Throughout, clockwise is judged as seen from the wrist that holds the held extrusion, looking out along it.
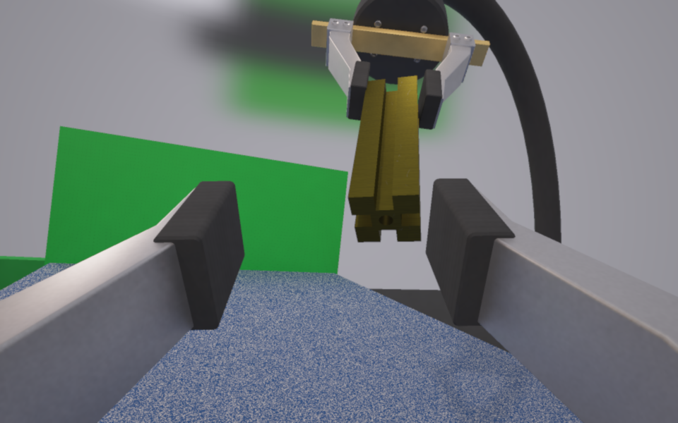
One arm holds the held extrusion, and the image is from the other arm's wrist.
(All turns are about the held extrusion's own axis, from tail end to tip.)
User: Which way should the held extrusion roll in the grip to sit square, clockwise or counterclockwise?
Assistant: counterclockwise
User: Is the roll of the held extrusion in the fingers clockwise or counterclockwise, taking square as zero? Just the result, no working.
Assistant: clockwise
